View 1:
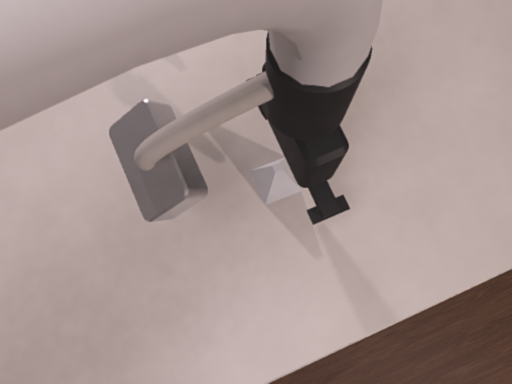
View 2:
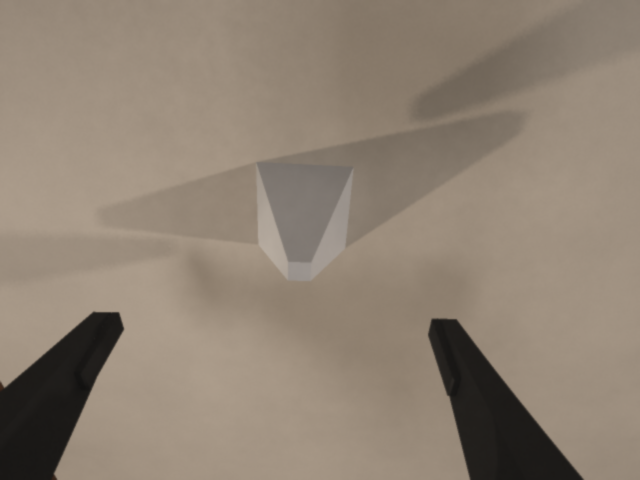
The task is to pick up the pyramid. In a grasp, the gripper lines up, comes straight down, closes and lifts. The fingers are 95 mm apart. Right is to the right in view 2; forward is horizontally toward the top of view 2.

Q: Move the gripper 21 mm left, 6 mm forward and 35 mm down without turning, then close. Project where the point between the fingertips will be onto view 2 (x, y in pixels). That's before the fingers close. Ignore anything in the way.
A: [227, 247]

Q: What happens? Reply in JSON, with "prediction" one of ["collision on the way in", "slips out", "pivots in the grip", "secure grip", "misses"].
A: {"prediction": "secure grip"}

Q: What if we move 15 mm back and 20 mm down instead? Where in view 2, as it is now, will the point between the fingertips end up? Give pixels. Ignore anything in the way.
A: [283, 314]

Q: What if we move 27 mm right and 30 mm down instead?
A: [355, 267]

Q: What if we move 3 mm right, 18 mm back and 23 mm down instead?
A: [292, 316]

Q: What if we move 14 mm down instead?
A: [280, 294]
